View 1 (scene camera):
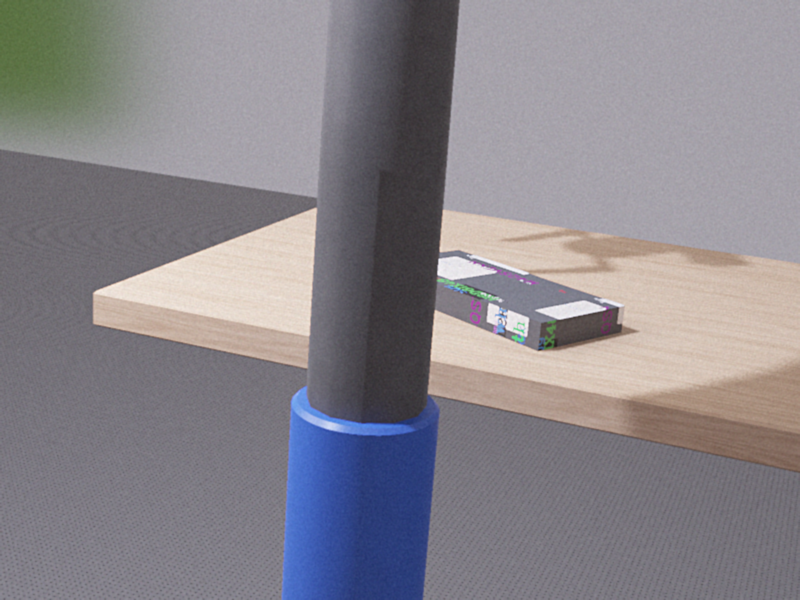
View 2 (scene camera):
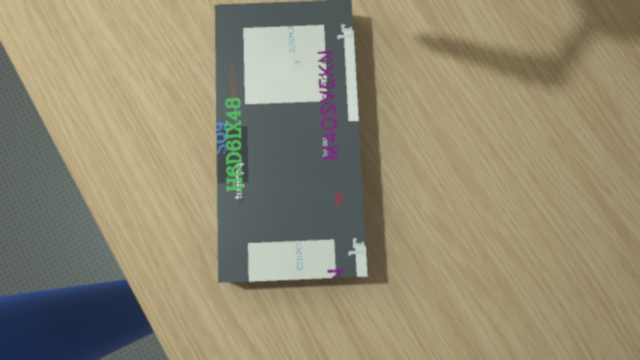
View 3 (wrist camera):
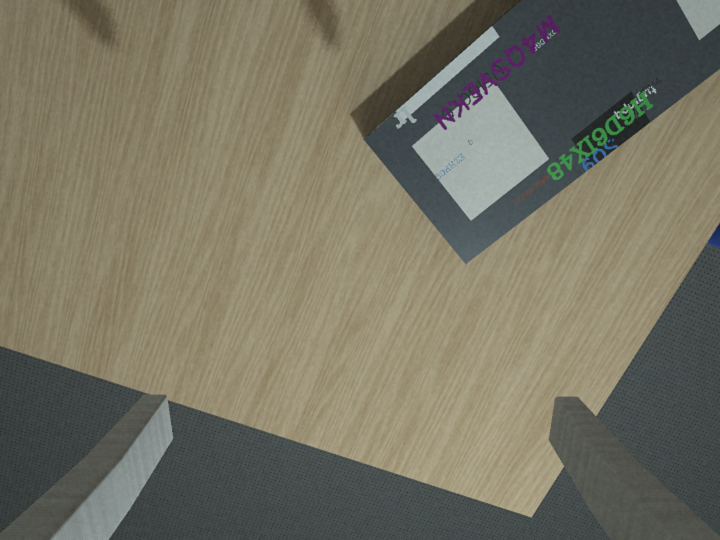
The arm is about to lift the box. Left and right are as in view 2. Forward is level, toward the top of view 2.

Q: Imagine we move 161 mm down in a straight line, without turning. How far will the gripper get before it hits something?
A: All the way
